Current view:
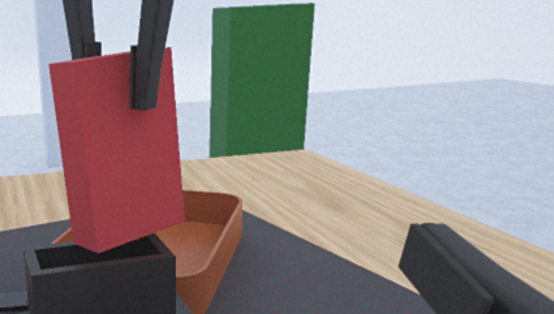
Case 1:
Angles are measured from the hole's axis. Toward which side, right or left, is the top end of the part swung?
left

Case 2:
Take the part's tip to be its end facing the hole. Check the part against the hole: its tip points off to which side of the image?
Right

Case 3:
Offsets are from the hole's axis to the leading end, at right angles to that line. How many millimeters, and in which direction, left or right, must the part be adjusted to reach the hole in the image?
17.2 mm, left

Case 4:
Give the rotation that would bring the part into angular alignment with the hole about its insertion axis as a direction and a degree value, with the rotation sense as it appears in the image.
clockwise 22 deg

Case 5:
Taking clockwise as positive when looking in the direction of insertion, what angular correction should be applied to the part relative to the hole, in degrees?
22°

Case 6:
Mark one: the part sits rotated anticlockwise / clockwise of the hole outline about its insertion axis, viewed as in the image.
anticlockwise

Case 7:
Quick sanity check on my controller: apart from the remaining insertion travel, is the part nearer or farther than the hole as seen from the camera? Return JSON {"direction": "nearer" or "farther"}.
{"direction": "farther"}

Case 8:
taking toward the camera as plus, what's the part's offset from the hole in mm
-14.4 mm

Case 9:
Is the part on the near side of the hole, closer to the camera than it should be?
No

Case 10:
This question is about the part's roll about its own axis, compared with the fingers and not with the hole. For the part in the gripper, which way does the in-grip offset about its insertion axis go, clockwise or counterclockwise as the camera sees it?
clockwise

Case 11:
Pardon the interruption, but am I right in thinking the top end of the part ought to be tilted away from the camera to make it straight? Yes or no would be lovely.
No

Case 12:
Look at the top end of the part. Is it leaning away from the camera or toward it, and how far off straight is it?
Away from the camera, 2 degrees
